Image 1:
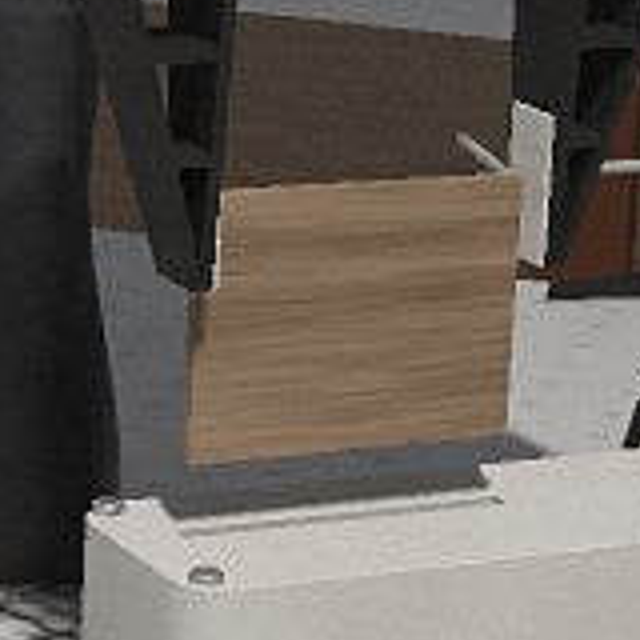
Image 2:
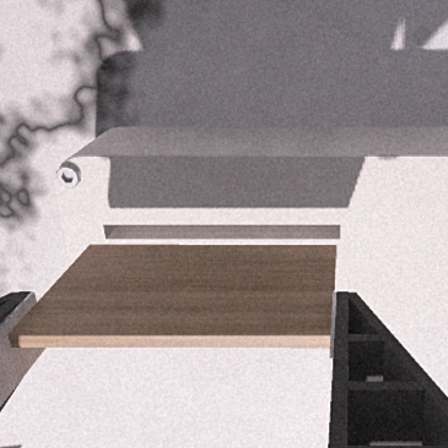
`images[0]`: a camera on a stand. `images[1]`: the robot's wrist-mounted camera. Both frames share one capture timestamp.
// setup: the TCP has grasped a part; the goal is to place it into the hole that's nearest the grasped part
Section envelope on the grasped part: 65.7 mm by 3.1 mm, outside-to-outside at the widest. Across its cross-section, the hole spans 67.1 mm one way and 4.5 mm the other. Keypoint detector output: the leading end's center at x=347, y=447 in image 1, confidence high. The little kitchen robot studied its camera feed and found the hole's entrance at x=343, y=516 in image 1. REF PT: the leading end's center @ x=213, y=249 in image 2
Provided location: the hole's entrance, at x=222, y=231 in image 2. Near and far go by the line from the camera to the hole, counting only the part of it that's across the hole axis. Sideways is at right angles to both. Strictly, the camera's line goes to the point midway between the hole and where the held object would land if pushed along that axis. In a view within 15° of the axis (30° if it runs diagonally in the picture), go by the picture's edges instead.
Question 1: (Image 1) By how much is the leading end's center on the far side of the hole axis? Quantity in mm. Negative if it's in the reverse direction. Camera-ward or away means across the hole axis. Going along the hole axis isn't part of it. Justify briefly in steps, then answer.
Image 1: leading end at x=347, y=447, hole at x=343, y=516
Image 2: leading end at x=213, y=249, hole at x=222, y=231
Let g be the gap along the axis, d the offset away from image 1's camera, and s the offset to the right in image 1
s ≈ -0.1 mm
In image 1 it looks 12.7 mm out along the axis: 0.95 g + 0.3 d = 12.7
In image 2 it looks 5.3 mm out along the axis: 0.39 g - 0.92 d + 0.01 s = 5.3
Solving: g = 13.4 mm, d = -0.1 mm
So: -0.1
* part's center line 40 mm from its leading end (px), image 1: x=359, y=236
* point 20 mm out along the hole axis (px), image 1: x=349, y=412
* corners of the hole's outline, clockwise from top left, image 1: x=173, y=530, x=495, y=496, x=506, y=503, x=183, y=538
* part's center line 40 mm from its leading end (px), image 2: x=180, y=319
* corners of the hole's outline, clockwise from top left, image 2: x=102, y=224, x=340, y=224, x=340, y=239, x=105, y=239
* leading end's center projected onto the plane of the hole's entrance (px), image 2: x=222, y=231
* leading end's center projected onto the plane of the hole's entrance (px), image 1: x=343, y=516
